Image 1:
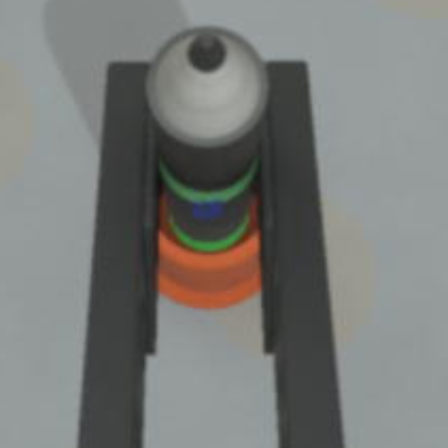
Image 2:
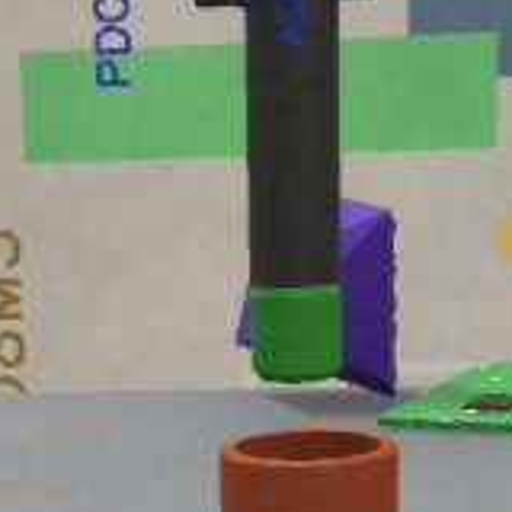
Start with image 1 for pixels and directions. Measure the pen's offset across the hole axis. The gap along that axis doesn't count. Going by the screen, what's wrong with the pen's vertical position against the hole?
It's low
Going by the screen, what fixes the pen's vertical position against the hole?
Bring it higher
